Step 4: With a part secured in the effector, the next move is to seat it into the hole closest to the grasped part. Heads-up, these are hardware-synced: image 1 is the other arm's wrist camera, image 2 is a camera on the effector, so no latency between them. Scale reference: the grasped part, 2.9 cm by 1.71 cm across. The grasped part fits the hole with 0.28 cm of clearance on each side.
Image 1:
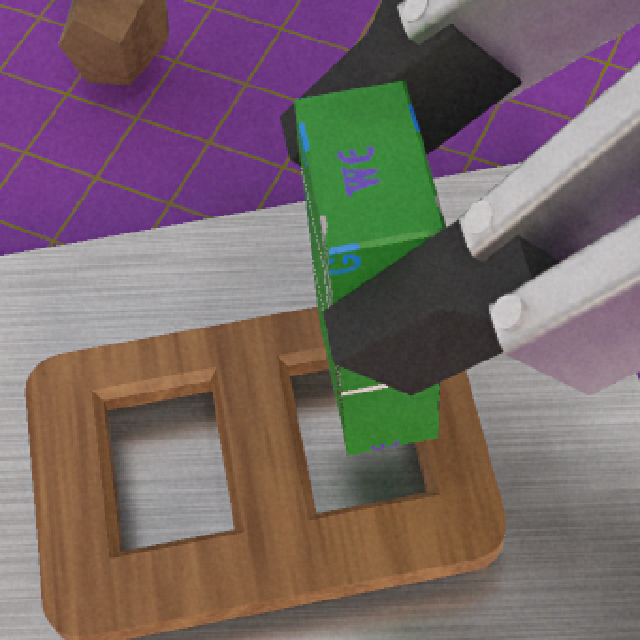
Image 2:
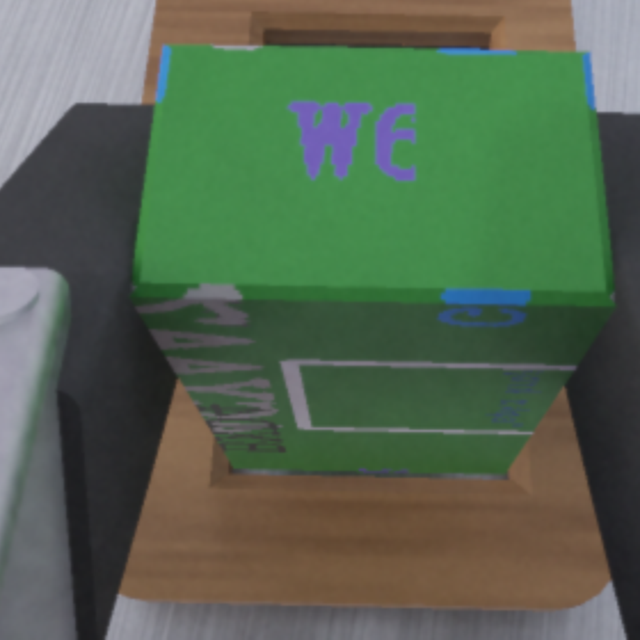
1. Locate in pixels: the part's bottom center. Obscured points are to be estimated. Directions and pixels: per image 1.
(377, 382)

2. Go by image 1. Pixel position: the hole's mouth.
(355, 422)

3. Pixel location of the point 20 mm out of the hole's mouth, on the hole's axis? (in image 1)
(351, 373)

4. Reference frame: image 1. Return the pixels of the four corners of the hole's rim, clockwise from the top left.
(287, 361), (393, 341), (428, 487), (316, 509)

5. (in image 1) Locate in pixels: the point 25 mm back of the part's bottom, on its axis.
(374, 311)

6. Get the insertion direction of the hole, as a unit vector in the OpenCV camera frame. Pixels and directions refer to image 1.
[0.04, 0.45, 0.89]

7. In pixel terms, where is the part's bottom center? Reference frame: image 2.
(370, 388)

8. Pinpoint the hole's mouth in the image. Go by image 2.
(372, 375)

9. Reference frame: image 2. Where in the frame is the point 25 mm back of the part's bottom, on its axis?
(371, 329)

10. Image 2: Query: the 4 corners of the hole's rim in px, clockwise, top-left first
(241, 282), (505, 287), (515, 477), (226, 471)

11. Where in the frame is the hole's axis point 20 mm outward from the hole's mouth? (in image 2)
(372, 333)

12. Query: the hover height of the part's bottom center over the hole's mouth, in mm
15

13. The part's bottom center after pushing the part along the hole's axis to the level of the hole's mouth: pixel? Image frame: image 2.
(370, 416)

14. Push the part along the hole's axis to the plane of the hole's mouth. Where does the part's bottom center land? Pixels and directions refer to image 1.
(378, 419)

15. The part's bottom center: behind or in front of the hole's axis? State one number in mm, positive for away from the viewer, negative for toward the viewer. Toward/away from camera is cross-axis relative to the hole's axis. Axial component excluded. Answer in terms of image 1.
+1

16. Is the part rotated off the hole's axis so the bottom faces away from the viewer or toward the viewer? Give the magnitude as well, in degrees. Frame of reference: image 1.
0.0°

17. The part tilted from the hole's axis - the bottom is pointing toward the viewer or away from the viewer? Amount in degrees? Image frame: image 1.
0.0°

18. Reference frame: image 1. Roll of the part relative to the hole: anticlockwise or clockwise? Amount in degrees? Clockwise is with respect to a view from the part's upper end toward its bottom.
0.0°

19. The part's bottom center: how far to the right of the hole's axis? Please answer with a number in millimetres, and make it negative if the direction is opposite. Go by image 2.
0

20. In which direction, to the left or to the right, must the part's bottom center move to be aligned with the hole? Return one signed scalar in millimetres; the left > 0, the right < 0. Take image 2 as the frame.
0
